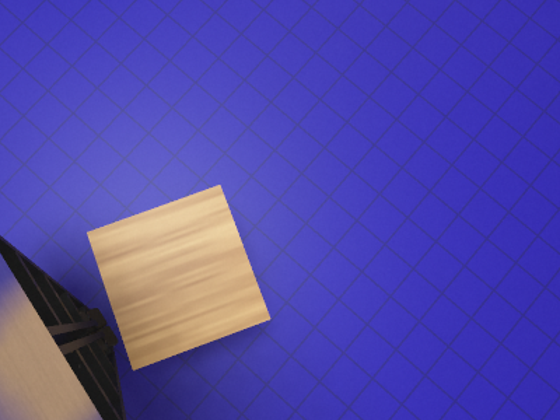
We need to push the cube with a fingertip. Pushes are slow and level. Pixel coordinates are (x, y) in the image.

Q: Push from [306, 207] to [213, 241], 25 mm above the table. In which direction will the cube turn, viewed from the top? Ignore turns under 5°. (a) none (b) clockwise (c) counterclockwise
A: c
